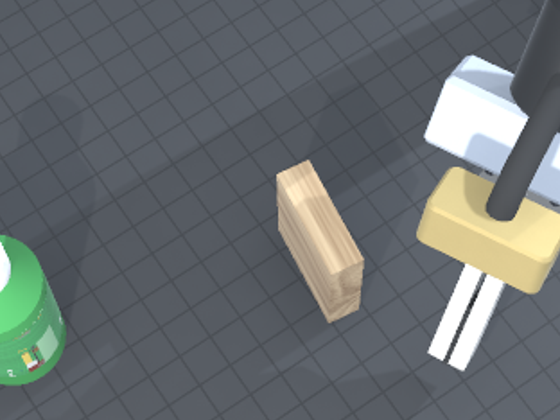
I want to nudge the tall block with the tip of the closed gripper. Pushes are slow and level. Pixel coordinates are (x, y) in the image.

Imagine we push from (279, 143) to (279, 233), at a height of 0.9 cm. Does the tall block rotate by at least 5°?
Yes
